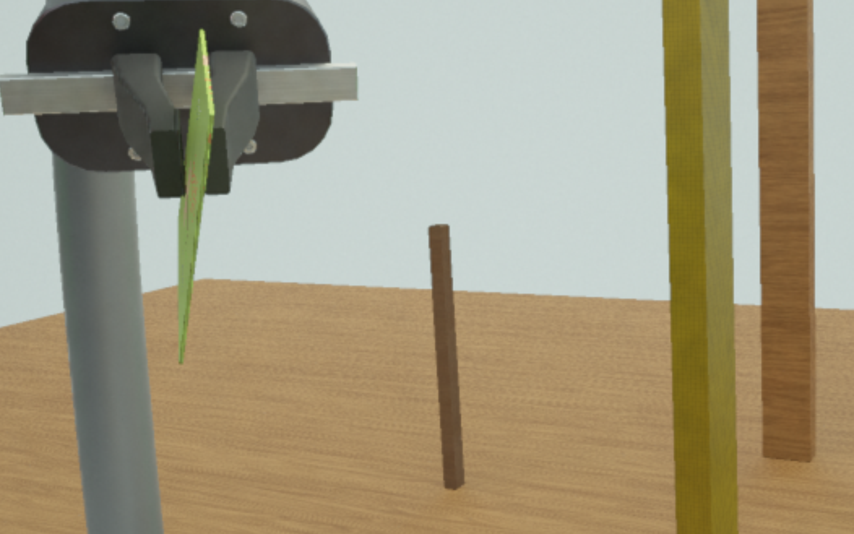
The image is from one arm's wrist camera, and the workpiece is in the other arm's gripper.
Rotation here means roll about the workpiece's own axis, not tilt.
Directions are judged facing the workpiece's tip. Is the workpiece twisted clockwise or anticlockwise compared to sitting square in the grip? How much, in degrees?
11° clockwise
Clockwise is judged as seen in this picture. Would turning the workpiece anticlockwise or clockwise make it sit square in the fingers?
anticlockwise
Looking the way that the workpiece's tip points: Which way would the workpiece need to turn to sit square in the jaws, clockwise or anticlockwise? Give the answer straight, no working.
clockwise
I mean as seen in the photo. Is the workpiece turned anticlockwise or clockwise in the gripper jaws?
clockwise
